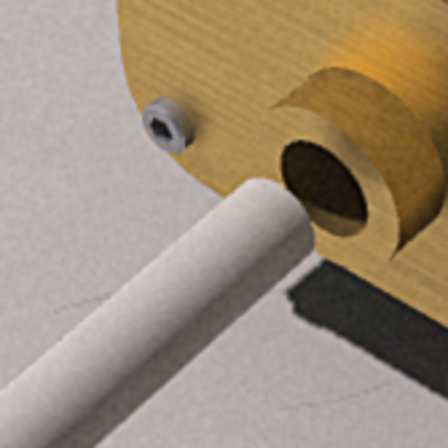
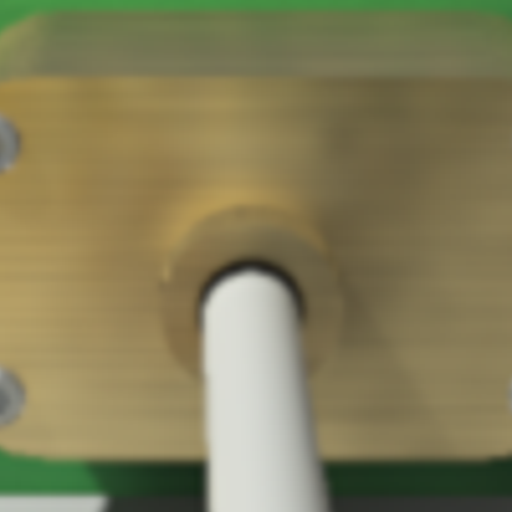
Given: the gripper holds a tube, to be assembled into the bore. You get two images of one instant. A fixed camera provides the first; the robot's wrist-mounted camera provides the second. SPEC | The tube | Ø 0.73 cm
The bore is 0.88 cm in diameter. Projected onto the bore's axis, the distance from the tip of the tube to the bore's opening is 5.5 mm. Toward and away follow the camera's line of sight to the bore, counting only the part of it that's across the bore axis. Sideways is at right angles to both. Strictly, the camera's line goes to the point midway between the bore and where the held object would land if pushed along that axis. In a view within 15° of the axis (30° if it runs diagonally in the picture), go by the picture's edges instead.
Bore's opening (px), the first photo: (323, 189)
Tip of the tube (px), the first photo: (276, 219)
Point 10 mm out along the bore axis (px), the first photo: (237, 261)
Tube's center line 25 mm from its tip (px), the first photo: (54, 414)
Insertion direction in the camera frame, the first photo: [0.64, -0.58, 0.51]
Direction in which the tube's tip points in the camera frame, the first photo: [0.61, -0.59, 0.53]
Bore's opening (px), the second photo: (251, 311)
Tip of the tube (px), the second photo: (251, 319)
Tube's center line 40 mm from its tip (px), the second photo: (268, 499)
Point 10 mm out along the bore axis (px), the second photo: (250, 349)
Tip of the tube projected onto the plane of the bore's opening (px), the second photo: (251, 299)
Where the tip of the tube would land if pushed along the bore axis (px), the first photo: (323, 180)

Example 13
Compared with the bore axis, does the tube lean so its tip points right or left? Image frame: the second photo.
Left

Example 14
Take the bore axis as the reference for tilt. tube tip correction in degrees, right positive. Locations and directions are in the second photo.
1.9

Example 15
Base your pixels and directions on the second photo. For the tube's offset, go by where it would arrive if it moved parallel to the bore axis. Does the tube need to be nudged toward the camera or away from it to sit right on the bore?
Away from it

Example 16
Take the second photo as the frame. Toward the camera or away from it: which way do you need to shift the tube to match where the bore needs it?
Away
